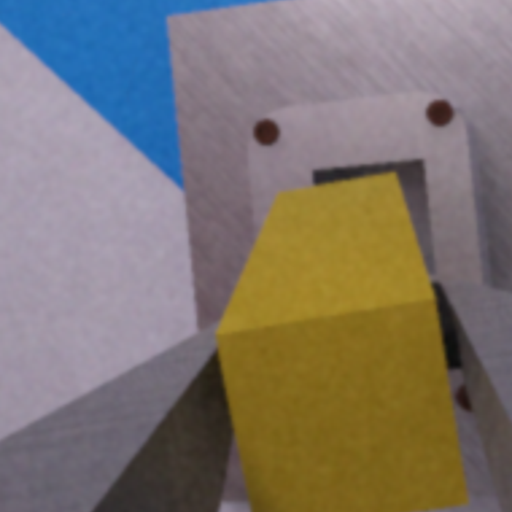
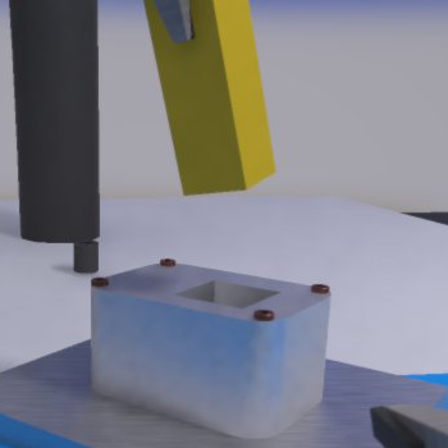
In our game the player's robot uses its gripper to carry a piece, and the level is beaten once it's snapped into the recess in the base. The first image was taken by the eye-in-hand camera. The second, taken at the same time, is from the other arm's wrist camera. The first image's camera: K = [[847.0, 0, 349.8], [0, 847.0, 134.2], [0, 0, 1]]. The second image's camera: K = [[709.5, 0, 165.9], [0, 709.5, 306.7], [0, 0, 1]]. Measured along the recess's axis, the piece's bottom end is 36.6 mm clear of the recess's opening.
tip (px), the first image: (346, 239)
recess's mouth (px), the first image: (373, 221)
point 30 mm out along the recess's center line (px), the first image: (346, 235)
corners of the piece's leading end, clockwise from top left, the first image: (277, 192), (395, 172), (415, 286), (299, 306)
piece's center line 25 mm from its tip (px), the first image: (346, 279)
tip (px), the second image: (230, 183)
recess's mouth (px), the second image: (227, 293)
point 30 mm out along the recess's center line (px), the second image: (231, 204)
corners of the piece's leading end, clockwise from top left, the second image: (183, 195), (216, 178), (276, 172), (246, 190)
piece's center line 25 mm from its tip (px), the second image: (215, 104)
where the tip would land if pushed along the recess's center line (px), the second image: (225, 294)
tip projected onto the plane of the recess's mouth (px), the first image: (379, 221)
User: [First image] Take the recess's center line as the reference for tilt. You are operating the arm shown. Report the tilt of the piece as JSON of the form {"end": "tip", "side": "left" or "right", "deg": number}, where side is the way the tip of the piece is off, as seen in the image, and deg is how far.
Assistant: {"end": "tip", "side": "left", "deg": 11}
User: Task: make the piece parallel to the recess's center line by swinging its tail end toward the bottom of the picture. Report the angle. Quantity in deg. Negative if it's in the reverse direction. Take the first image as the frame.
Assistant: -8
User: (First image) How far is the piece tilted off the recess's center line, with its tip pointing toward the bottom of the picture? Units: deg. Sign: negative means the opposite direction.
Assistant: -8
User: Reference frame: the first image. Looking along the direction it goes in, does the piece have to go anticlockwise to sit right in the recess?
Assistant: No
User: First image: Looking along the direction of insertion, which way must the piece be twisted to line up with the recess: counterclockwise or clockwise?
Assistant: clockwise
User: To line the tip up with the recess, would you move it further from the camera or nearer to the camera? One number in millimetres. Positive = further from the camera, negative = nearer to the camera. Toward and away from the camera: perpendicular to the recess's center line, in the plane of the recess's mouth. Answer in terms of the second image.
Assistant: +1.2
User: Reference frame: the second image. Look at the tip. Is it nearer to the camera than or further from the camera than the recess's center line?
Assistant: nearer
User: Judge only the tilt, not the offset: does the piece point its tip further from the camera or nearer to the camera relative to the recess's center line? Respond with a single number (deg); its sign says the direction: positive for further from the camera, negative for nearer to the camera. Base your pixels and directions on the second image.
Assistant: +5
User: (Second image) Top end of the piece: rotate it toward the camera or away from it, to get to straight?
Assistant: Away
